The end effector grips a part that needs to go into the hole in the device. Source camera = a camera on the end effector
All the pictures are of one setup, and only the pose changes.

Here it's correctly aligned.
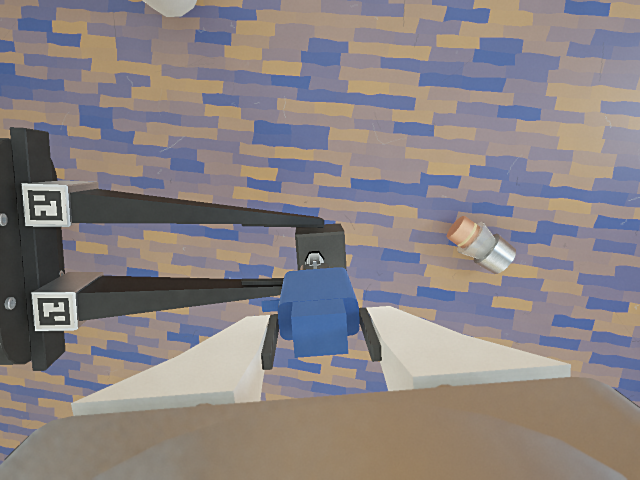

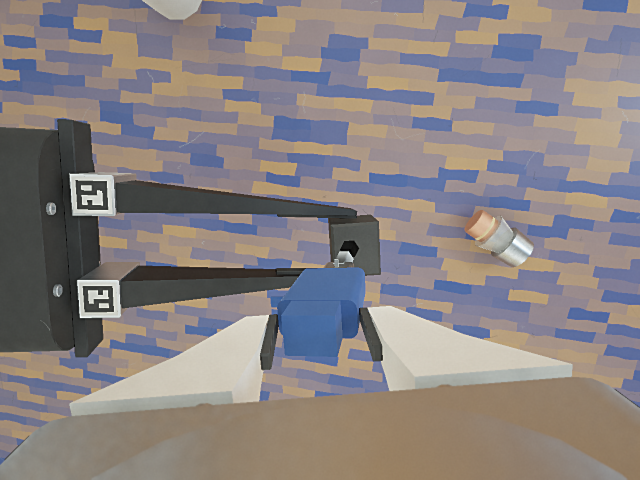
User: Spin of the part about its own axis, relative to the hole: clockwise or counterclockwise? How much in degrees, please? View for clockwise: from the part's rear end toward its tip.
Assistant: 0 deg

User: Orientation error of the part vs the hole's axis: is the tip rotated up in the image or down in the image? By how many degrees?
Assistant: Up, 1 deg

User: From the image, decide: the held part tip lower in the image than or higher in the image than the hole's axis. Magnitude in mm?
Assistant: Lower, 2.5 mm

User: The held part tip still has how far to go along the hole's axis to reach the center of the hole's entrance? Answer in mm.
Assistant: Unclear when looking along the axis: about 1 to 21 mm. A look from the side would settle it.

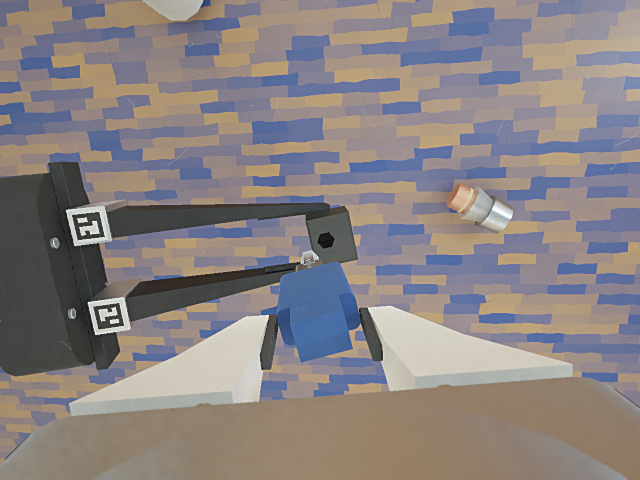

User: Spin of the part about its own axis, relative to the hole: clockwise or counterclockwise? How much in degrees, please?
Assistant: Counterclockwise, 2 deg

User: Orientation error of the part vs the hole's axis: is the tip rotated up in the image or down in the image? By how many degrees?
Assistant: 0 deg

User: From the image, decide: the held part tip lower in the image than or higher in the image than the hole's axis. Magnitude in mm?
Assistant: Lower, 2.3 mm

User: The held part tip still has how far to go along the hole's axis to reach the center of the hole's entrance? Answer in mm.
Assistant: Unclear when looking along the axis: about 18 to 39 mm. A look from the side would settle it.

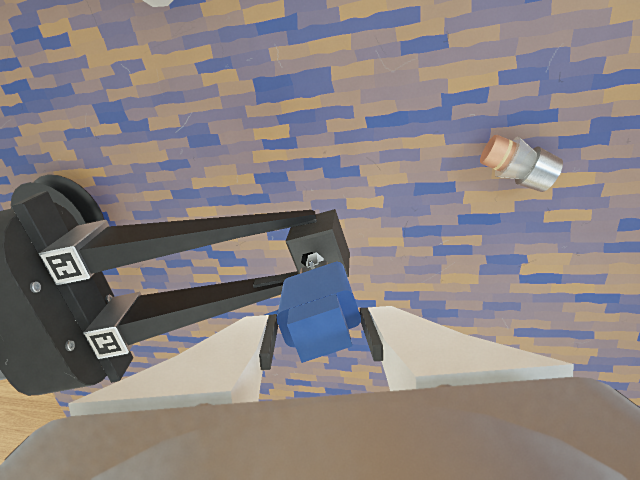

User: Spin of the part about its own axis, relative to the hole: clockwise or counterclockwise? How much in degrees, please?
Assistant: Counterclockwise, 1 deg

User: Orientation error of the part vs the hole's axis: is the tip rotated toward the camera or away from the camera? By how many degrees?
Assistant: Away, 16 deg

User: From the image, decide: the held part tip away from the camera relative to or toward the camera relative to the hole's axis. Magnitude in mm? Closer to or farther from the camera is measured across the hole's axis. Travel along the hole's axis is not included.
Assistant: Toward, 2.7 mm
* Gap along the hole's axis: 4.2 mm
